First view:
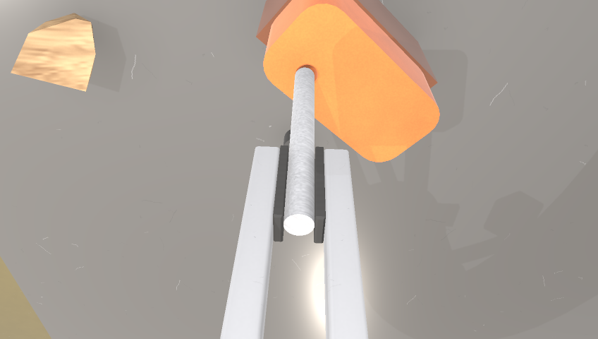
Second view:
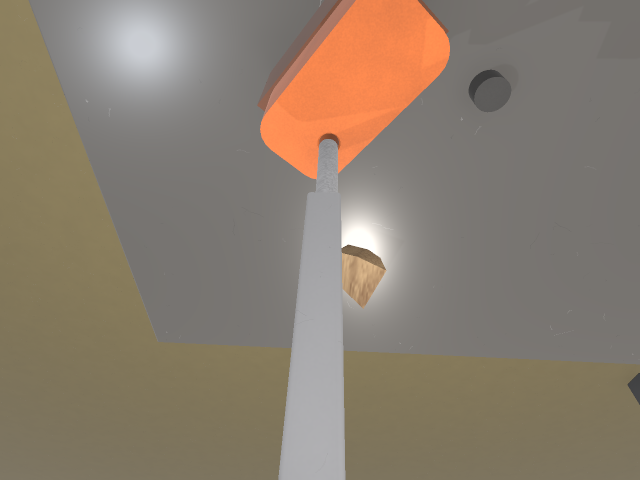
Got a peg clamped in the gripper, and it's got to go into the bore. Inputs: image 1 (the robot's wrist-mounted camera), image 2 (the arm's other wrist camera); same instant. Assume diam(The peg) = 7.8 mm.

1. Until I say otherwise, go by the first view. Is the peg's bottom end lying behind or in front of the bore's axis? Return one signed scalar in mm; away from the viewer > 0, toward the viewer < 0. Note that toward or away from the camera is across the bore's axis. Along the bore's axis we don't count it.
-0.2
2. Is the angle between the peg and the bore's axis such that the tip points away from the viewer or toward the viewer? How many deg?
0°
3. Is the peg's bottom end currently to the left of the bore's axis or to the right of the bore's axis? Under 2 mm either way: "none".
none
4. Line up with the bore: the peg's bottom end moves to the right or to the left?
Right
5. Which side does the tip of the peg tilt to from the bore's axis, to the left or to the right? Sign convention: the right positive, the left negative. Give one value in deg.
0
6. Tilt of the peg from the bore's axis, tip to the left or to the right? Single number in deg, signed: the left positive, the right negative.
0
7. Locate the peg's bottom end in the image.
(304, 76)
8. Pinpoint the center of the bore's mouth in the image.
(307, 75)
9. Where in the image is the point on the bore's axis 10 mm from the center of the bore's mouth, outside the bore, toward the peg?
(306, 87)
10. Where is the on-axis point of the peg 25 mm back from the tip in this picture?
(303, 109)
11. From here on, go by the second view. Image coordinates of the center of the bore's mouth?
(328, 143)
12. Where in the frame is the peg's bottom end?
(328, 147)
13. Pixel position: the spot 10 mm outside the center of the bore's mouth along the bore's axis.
(328, 155)
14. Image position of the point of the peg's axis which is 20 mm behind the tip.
(327, 172)
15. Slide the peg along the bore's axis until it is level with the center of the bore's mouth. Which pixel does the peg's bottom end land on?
(328, 145)
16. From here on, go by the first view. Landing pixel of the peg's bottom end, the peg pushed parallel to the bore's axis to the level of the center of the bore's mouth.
(304, 74)
